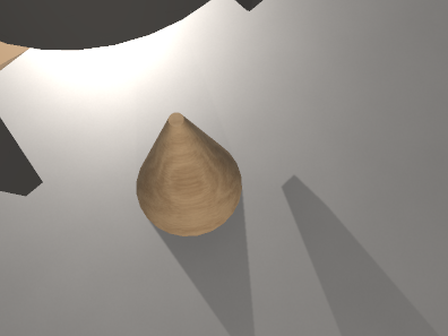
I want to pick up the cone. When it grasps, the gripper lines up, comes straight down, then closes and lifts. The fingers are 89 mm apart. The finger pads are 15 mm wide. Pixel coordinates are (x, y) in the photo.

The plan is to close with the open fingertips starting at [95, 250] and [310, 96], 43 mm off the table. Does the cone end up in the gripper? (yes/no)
no
